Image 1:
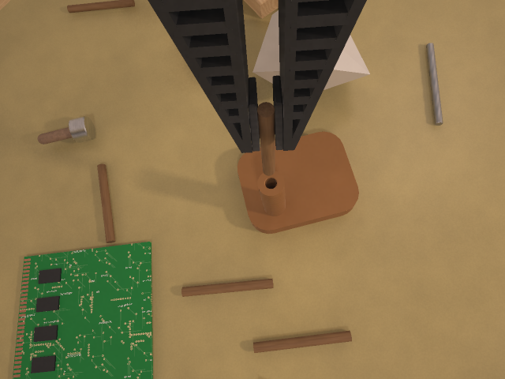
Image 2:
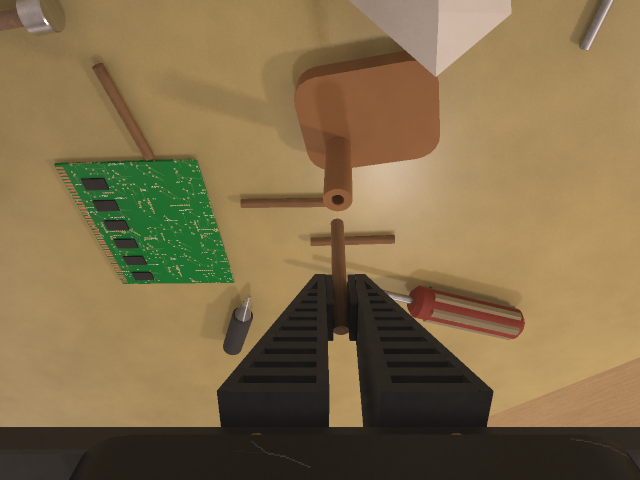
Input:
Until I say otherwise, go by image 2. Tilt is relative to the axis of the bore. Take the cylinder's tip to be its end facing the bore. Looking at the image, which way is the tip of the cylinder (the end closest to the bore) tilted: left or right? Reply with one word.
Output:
left
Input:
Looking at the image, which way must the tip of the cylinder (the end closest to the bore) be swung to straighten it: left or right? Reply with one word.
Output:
right
